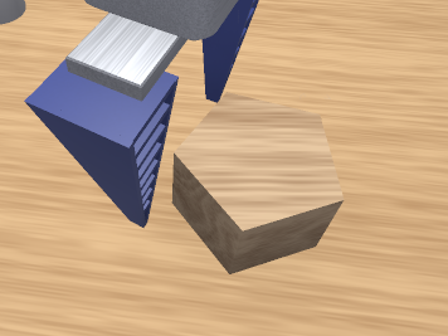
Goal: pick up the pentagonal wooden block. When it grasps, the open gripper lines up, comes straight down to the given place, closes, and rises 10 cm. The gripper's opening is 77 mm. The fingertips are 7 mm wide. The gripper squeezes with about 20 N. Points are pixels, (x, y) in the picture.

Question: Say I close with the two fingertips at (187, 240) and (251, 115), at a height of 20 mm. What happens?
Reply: It's held firmly, and lifts cleanly.
